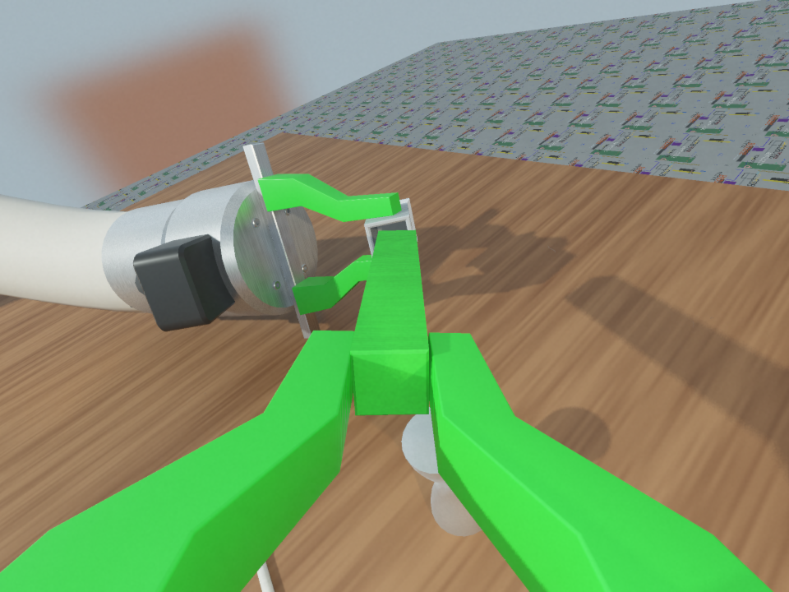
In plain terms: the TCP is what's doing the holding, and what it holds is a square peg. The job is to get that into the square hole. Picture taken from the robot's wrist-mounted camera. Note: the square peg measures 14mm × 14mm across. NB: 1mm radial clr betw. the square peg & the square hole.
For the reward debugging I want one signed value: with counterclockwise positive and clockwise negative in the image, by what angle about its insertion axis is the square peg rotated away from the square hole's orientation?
-10°
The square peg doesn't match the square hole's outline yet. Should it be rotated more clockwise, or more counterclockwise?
It should be rotated more counterclockwise.
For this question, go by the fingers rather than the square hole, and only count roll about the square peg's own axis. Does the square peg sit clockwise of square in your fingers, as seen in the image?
No
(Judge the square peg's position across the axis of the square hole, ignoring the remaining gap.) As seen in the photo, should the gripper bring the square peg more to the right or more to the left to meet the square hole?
It should bring it more to the left.
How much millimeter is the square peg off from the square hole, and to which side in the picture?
3 mm to the right
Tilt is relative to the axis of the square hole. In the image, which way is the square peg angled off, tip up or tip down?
Tip up
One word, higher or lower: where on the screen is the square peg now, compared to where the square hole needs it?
higher
